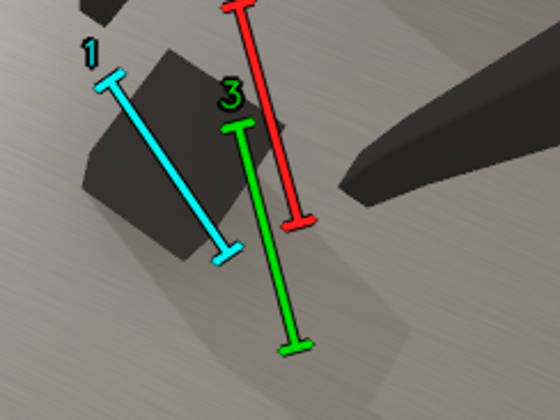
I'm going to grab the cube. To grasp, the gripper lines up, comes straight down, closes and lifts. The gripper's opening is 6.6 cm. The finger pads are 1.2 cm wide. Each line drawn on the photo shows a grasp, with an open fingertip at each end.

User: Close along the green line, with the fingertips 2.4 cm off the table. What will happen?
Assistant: A finger hits the cube on the way in.
